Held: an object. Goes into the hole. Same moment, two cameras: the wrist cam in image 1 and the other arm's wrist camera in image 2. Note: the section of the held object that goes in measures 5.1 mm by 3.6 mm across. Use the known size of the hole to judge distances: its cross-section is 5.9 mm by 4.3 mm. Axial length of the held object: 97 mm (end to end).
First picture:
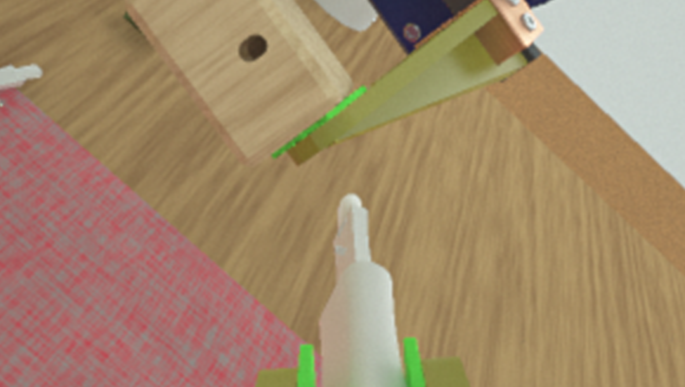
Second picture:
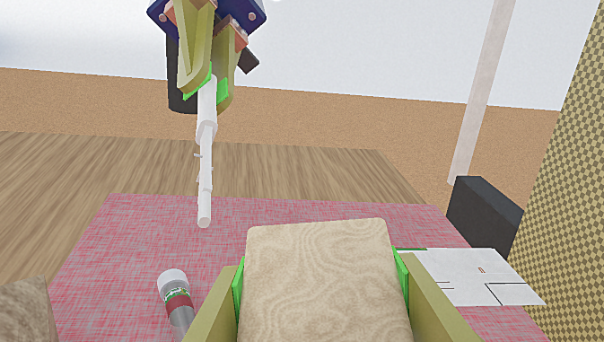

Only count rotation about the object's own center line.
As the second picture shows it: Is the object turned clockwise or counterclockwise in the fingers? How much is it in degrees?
29.2° counterclockwise
